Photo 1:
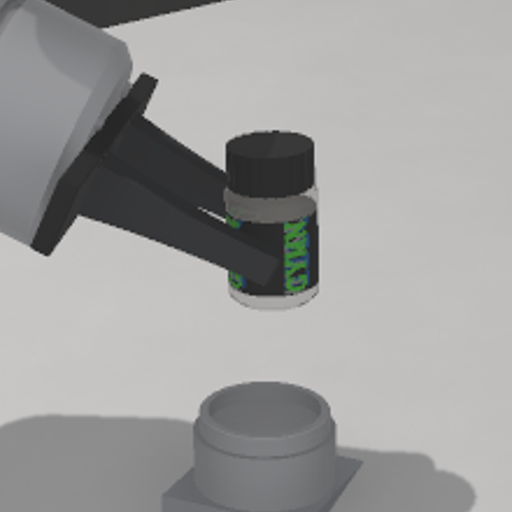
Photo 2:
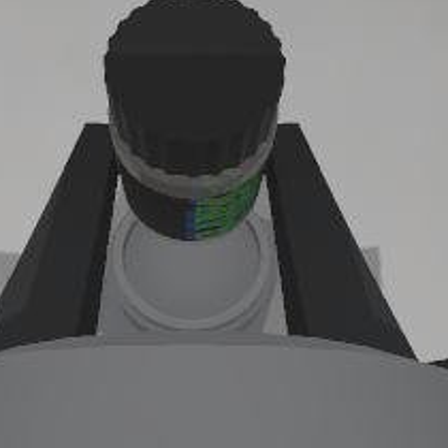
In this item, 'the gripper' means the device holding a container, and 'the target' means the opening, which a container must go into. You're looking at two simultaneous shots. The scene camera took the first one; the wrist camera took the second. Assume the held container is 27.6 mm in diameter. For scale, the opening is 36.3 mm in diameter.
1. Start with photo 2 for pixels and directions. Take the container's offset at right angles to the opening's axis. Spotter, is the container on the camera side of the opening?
No
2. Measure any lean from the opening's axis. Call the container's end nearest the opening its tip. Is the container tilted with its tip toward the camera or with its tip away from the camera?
It's tilted 2° with its tip away from the camera.
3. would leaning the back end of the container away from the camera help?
yes
